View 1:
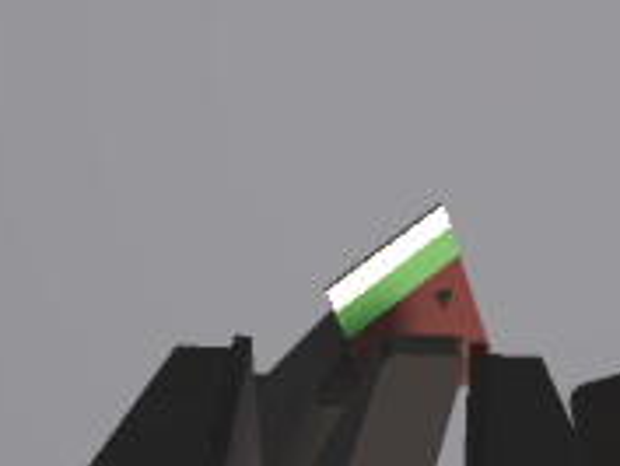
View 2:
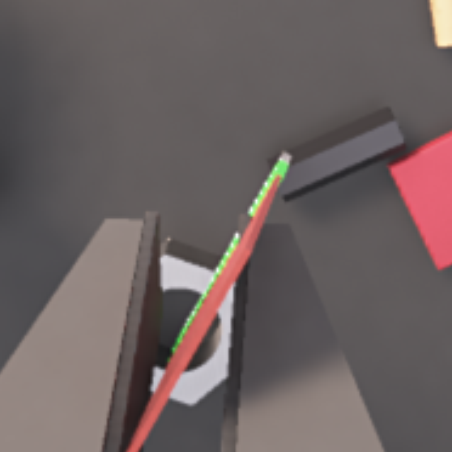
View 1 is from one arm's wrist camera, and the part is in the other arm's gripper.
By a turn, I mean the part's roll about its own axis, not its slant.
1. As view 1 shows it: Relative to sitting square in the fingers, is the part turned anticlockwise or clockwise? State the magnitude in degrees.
Anticlockwise, 28 degrees

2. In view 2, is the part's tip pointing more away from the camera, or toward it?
Away

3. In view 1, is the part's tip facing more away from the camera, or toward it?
Toward
